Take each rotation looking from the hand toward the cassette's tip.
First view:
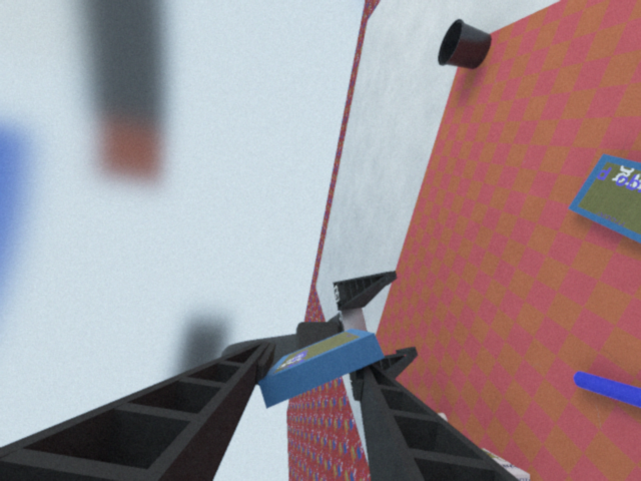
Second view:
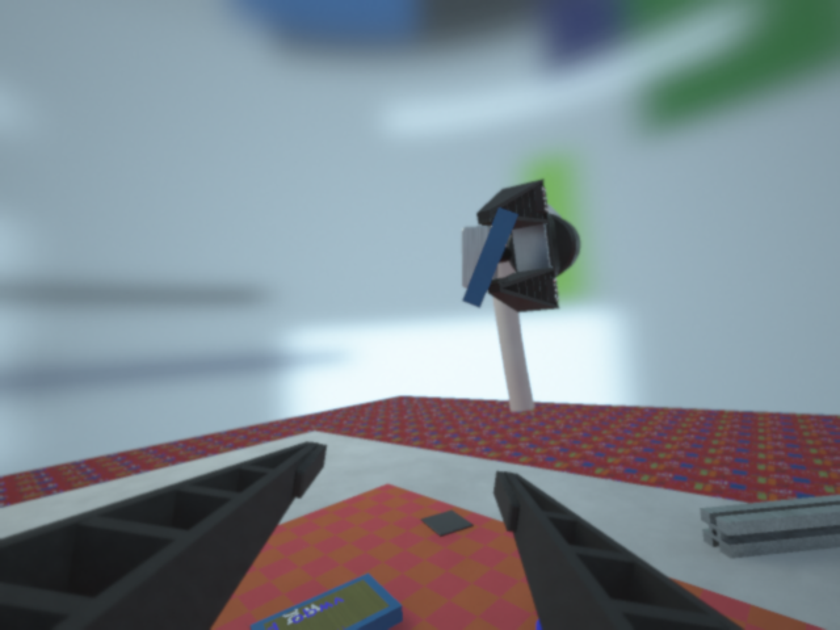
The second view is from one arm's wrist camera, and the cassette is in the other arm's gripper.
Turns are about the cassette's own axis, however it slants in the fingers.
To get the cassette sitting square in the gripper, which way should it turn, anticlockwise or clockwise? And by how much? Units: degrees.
30 deg clockwise
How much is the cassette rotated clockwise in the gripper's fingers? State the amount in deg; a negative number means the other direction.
-30
